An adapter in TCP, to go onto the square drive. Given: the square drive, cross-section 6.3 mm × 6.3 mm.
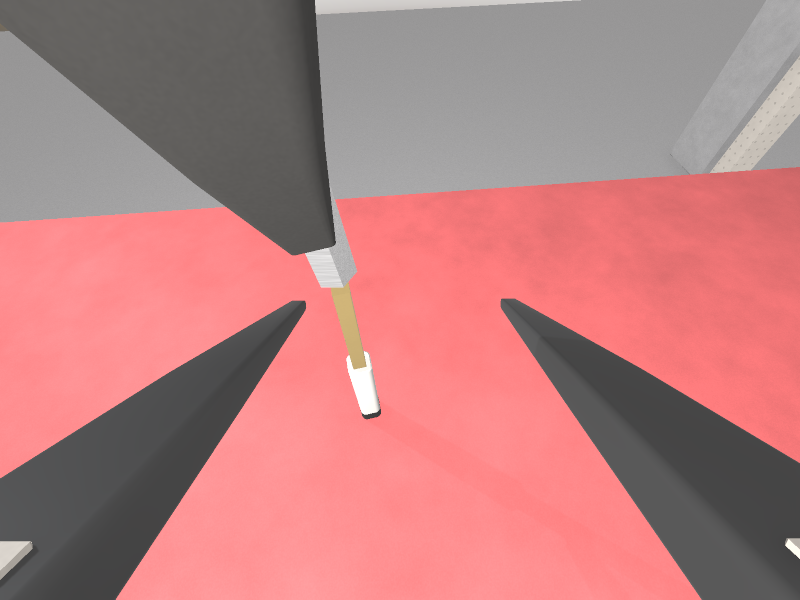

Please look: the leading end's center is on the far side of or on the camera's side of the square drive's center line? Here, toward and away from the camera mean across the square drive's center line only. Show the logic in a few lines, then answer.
Leading end at (335, 272), square drive at (340, 287)
Gap along the axis ≈ 10.0 mm
Pushed straight on, it lands at (340, 291)
Its miss has a component of 4.3 px towards the camera
Scale that way ≈ 2.23 px/mm
Offset = 4.3 / 2.23 = 1.9 mm
Answer: Camera's side
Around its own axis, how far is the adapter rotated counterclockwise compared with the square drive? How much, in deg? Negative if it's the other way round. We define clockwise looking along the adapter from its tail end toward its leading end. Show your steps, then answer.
Across its leading end, its midline runs from (315, 272) to (356, 272)
Matched to the square drive, that would run from (315, 277) to (356, 267)
So it's rolled about 16° clockwise
Answer: -16
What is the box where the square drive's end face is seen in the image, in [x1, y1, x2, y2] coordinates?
[329, 278, 350, 296]
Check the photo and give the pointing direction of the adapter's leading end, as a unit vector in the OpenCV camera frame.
[0.10, 0.57, 0.82]
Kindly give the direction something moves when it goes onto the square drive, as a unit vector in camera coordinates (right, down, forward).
[0.02, 0.60, 0.80]
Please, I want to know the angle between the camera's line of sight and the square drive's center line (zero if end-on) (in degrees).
40
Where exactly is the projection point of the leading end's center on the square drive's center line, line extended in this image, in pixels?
(335, 268)
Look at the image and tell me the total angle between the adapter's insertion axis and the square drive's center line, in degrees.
5
